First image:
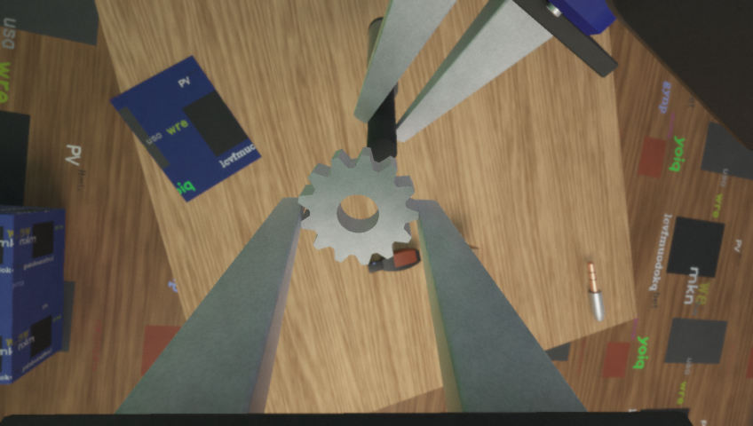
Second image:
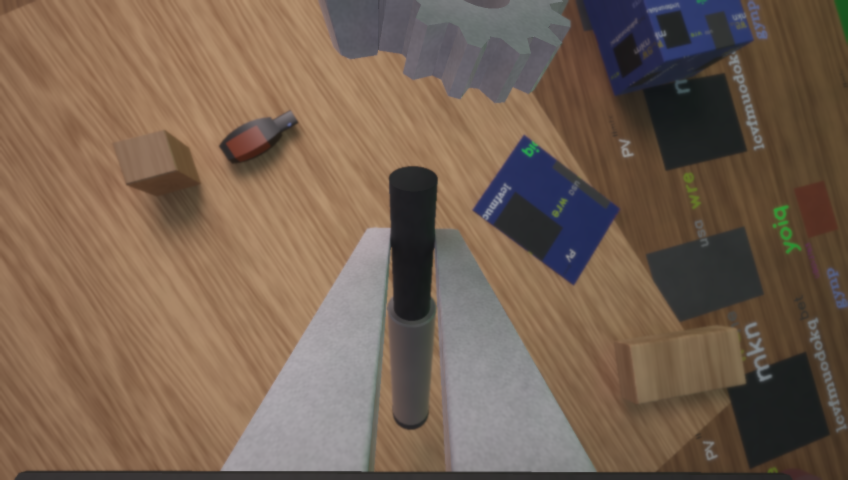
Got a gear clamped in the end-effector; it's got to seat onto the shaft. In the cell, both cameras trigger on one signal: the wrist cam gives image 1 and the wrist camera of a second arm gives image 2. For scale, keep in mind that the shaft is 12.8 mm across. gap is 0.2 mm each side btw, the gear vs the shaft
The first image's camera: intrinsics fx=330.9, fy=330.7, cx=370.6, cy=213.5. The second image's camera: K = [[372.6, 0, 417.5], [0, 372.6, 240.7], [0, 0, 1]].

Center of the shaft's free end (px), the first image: (382, 152)
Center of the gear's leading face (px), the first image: (360, 201)
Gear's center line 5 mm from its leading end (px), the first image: (359, 207)
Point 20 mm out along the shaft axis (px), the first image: (382, 185)
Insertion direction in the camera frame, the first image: [0.02, -0.75, 0.66]
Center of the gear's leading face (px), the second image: (458, 38)
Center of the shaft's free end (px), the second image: (413, 178)
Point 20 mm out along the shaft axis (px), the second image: (414, 99)
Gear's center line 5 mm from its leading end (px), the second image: (467, 13)
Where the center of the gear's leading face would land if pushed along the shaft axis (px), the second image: (447, 178)
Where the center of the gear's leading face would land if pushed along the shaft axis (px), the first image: (363, 142)
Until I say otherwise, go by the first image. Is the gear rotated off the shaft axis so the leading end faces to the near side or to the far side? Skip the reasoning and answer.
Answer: Far side
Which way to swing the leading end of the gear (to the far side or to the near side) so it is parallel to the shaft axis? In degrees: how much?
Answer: 23° to the near side
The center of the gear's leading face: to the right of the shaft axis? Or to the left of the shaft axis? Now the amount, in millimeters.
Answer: 7.6 mm left
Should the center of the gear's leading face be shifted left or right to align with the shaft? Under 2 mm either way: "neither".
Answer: Right
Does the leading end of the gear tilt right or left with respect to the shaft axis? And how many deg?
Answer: 1° right
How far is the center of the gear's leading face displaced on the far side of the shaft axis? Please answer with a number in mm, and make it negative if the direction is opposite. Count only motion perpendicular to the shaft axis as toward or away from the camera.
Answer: -4.4
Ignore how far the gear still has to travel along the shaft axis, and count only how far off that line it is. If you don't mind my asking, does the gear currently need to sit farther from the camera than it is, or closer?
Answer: farther
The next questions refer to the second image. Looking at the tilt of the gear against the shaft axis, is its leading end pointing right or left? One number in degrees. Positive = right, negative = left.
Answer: -14
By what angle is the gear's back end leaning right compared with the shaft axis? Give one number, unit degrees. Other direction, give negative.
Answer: 14
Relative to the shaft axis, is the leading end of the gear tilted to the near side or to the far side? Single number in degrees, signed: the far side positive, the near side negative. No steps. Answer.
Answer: 19
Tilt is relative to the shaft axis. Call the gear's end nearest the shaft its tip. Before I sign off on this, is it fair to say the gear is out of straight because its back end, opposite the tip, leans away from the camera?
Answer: No
